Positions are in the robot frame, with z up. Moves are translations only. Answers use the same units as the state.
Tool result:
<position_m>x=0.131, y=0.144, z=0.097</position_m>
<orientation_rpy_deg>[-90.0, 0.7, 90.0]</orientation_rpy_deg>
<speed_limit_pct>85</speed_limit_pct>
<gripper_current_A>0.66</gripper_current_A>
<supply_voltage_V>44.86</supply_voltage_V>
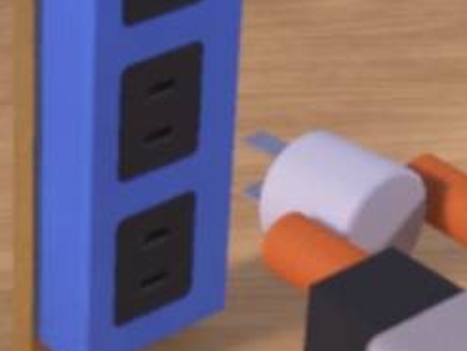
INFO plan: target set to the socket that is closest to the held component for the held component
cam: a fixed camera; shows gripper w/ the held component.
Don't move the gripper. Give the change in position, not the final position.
x=0.000, y=0.000, z=0.000
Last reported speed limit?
85%
